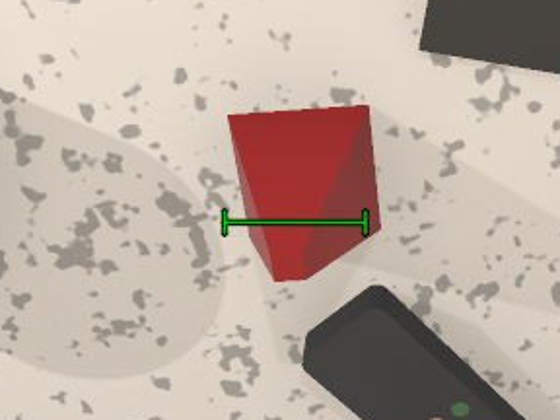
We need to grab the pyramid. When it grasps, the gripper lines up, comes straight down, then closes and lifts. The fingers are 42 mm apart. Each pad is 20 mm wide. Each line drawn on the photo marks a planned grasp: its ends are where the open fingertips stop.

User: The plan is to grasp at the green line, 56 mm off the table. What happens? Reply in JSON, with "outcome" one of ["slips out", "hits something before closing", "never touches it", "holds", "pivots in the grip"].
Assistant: {"outcome": "holds"}
